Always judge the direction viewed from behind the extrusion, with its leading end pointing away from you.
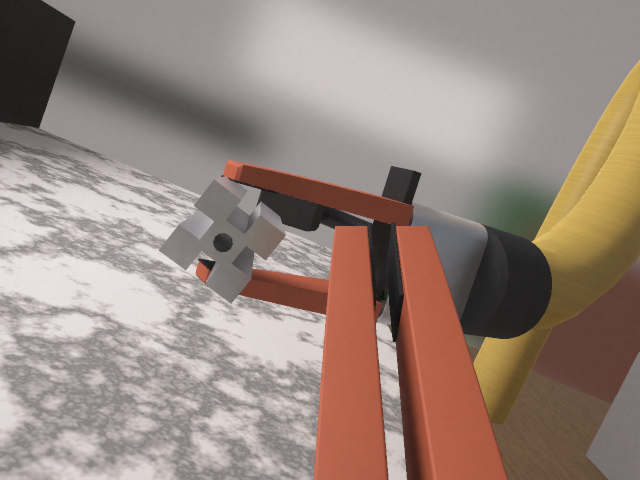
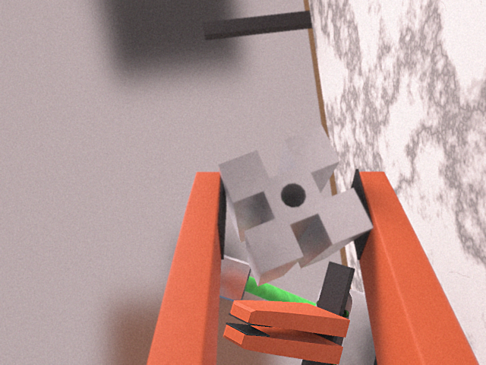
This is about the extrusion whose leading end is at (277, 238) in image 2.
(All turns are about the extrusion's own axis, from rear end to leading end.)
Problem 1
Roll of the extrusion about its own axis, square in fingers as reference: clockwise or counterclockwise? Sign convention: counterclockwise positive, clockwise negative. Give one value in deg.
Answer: +22
